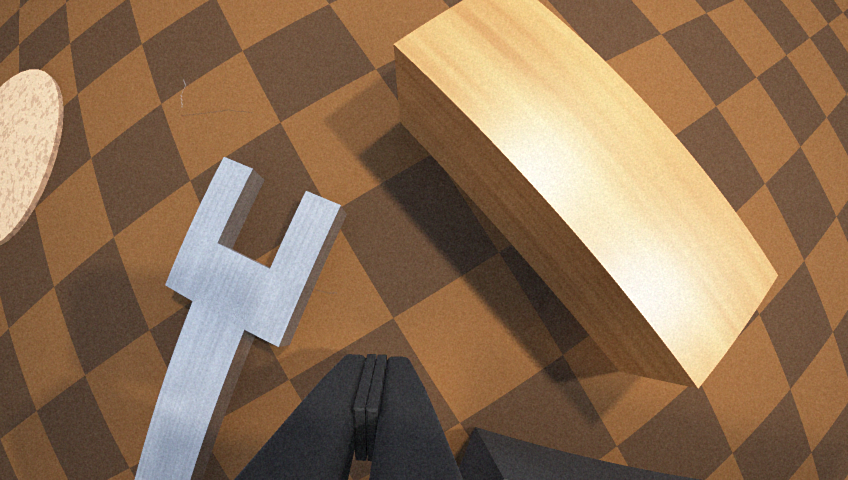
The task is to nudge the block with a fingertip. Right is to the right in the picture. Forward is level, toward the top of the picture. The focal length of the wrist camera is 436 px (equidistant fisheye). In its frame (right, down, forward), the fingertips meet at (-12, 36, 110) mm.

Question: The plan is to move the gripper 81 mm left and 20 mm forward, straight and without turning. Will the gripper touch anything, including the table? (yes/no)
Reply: no

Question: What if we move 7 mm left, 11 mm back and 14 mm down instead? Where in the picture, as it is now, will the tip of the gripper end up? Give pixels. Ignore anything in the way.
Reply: (357, 407)
